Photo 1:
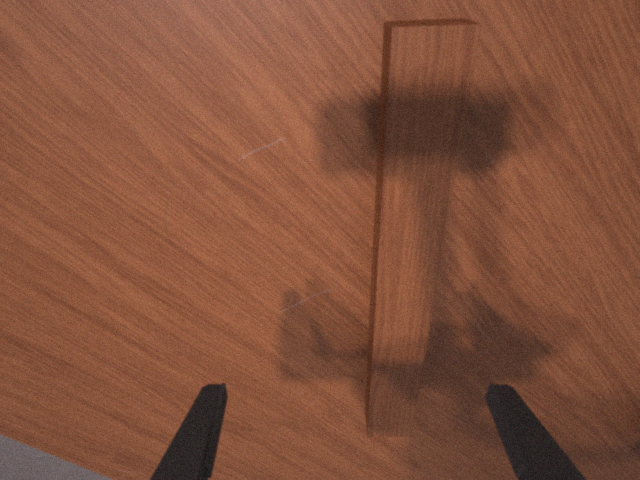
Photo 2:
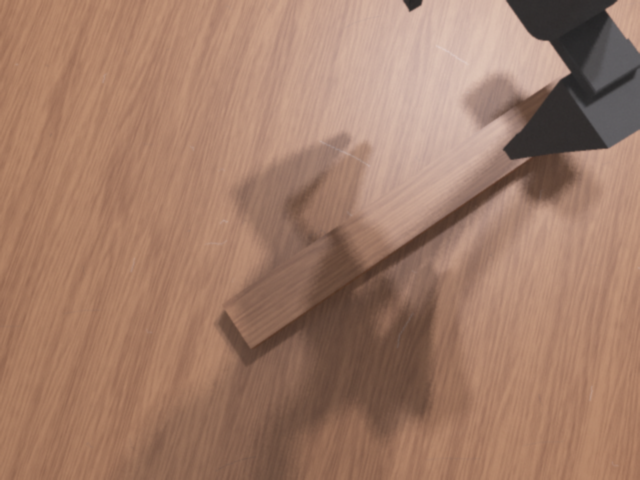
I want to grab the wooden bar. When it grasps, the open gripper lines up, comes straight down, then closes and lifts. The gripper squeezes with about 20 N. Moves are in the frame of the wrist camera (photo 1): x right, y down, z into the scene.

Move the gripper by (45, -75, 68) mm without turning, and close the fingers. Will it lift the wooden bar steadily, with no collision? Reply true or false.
true
